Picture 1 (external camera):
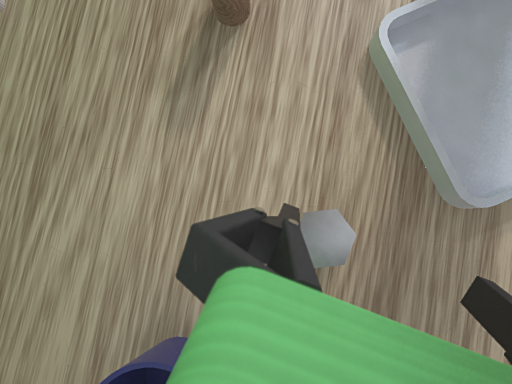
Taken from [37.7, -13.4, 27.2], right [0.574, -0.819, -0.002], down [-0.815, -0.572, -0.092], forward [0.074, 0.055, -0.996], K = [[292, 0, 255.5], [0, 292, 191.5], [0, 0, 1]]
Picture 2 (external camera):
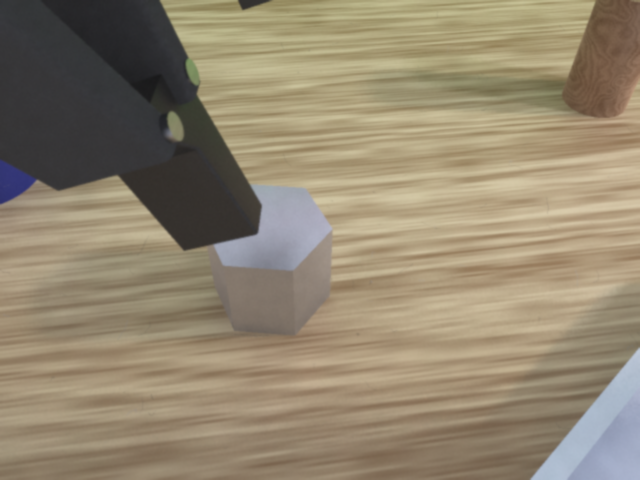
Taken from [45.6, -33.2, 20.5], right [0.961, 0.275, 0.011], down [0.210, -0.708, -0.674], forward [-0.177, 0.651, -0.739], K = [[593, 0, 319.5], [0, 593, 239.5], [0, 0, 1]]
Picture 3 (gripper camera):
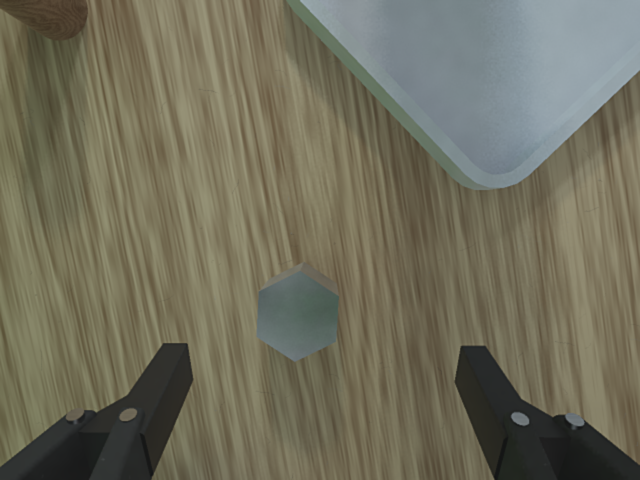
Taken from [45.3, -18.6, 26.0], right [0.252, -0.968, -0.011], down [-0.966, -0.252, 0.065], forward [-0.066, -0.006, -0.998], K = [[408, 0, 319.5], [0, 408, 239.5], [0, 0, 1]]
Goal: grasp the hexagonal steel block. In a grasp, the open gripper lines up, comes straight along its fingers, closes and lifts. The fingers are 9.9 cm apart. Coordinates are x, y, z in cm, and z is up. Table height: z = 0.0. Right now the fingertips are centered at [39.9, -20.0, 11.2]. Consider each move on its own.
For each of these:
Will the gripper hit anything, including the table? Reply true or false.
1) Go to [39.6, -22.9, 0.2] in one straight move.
true
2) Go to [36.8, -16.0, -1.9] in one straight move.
true
